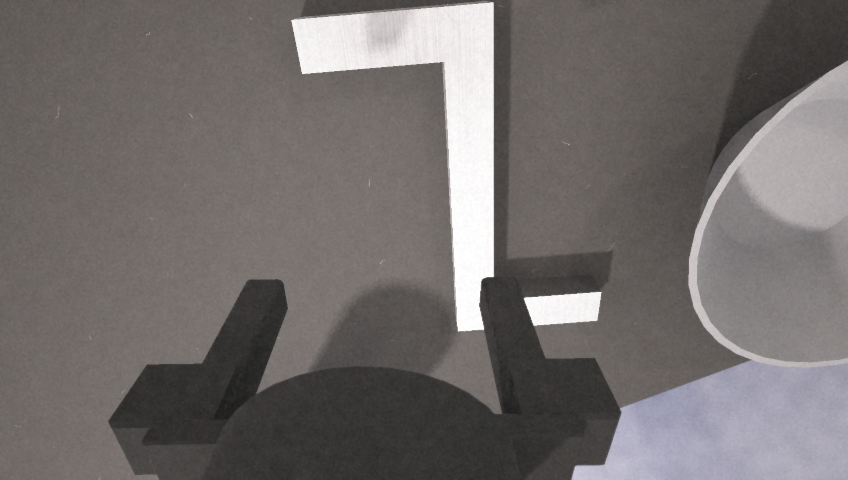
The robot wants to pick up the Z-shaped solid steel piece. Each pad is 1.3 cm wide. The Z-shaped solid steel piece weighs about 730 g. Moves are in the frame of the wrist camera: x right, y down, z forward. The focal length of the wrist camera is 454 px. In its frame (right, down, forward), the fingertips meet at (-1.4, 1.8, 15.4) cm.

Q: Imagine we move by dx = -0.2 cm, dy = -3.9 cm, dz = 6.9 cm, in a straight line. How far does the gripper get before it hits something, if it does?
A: About 7.2 cm

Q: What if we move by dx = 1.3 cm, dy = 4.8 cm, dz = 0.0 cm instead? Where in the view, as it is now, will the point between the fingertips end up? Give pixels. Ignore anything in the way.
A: (423, 434)

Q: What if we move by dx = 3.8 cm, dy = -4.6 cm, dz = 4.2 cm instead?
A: (480, 174)

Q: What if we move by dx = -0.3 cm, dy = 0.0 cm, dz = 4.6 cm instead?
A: (386, 279)

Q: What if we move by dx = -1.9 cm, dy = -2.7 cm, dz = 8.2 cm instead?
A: (362, 222)
